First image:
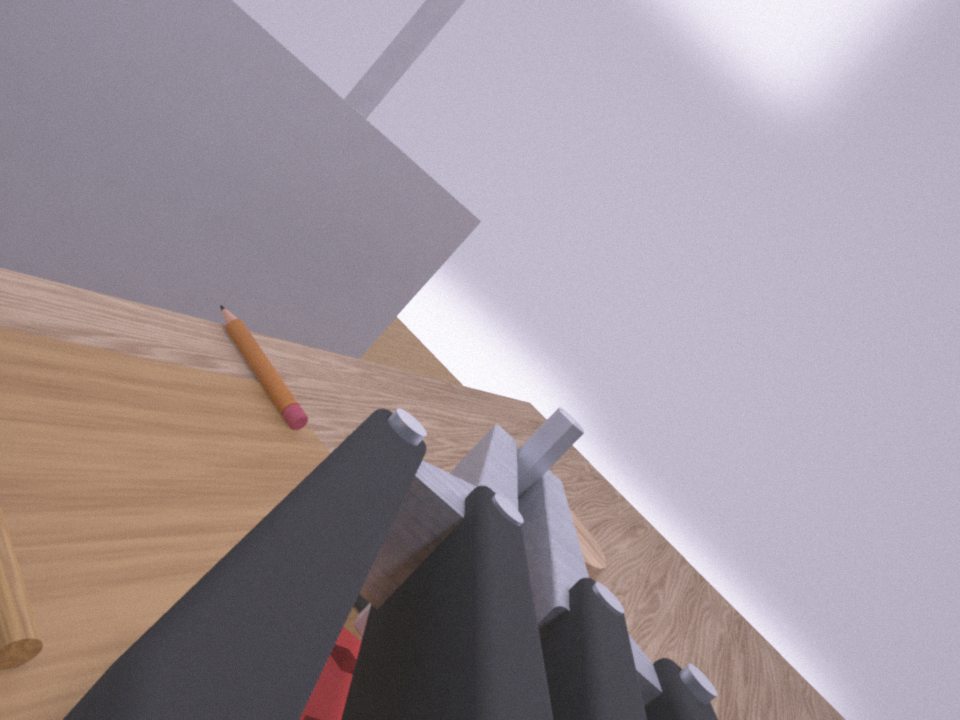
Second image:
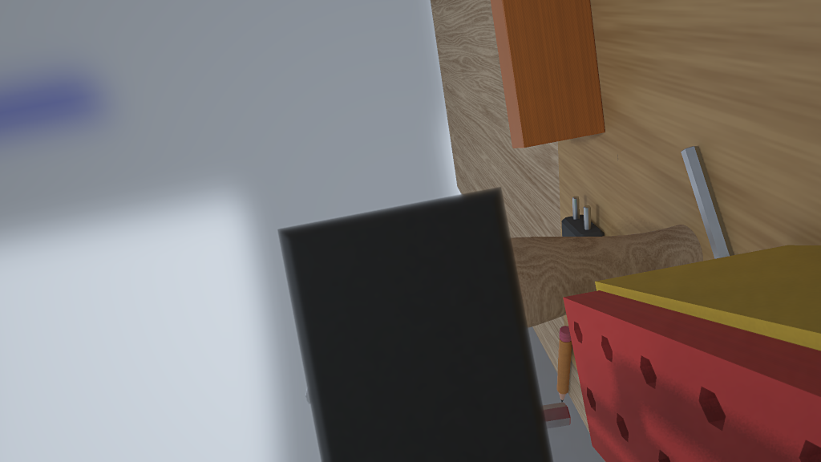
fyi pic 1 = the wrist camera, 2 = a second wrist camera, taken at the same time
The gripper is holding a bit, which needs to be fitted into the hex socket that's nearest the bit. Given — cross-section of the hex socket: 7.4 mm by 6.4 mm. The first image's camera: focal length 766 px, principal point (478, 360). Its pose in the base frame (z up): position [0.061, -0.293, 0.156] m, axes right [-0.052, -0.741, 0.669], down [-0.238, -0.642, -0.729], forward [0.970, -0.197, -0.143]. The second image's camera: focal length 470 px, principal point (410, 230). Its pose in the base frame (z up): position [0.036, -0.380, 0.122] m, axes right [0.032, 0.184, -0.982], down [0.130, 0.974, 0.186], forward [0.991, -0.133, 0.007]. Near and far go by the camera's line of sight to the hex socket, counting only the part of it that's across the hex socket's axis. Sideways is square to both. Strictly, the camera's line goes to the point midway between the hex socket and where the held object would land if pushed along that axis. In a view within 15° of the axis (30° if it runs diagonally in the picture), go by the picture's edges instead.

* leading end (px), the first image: (365, 631)
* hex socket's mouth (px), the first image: (345, 659)
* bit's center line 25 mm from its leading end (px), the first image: (458, 536)
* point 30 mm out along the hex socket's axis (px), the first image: (450, 549)
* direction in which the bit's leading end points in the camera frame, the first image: [-0.68, 0.72, 0.11]
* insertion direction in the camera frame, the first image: [-0.67, 0.73, 0.14]
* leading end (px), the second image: (567, 413)
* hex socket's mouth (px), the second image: (591, 399)
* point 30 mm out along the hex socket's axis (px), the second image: (496, 416)
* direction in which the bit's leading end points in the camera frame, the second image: [0.98, -0.17, -0.04]
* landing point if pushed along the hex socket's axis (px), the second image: (596, 407)
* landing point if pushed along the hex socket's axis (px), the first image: (335, 664)
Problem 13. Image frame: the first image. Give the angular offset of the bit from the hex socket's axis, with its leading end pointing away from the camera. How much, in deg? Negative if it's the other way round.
-1.9
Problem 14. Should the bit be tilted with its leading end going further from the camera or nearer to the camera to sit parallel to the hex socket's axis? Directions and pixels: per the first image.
further
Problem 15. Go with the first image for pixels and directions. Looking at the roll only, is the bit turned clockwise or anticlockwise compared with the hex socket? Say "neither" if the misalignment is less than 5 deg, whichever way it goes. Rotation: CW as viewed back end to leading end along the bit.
neither
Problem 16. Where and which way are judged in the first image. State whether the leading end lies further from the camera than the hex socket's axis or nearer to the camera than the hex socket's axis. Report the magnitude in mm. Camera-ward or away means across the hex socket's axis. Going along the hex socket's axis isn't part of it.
3.6 mm nearer
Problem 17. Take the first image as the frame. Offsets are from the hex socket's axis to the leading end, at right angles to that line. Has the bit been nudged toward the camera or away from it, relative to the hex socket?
Toward it
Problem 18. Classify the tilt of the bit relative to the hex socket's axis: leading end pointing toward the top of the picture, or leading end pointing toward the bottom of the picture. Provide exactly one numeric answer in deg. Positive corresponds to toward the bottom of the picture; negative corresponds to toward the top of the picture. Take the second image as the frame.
1.4
